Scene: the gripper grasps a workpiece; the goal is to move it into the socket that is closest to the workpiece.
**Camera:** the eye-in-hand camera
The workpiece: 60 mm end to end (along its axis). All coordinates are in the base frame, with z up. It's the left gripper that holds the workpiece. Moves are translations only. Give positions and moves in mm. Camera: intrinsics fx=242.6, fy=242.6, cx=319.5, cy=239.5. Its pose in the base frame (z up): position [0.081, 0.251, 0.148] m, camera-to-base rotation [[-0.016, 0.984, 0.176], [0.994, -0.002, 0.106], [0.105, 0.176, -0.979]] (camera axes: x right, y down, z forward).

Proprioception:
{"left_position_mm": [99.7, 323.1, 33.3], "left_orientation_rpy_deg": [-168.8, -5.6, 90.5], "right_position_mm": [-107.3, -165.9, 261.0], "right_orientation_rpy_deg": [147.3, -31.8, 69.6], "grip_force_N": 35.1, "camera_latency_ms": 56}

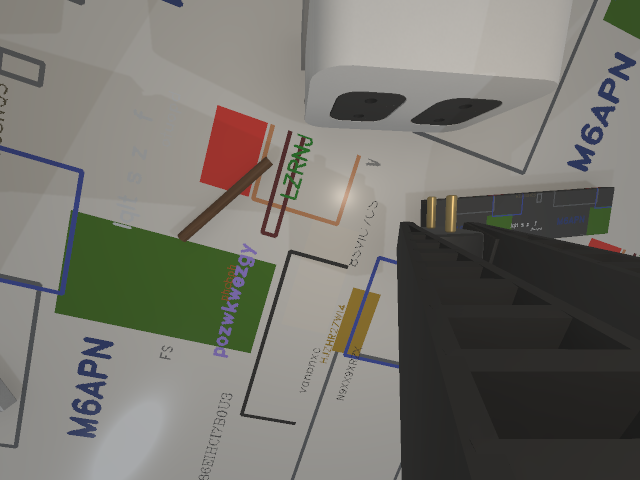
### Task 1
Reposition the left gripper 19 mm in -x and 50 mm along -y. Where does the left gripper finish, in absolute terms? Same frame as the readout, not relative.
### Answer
[80.7, 273.1, 33.3]
